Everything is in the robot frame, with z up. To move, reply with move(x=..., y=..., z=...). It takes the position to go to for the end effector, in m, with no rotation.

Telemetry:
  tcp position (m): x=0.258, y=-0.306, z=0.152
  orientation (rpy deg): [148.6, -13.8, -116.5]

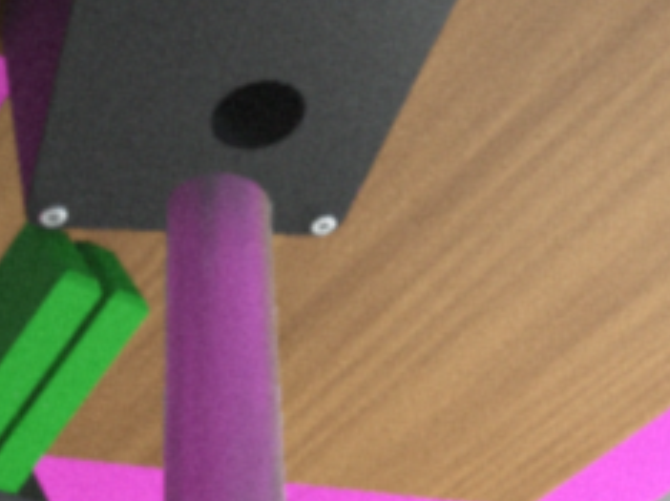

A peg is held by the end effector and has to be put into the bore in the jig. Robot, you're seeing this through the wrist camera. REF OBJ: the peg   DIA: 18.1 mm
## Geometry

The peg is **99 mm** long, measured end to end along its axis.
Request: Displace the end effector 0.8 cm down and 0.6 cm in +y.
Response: move(x=0.258, y=-0.300, z=0.144)
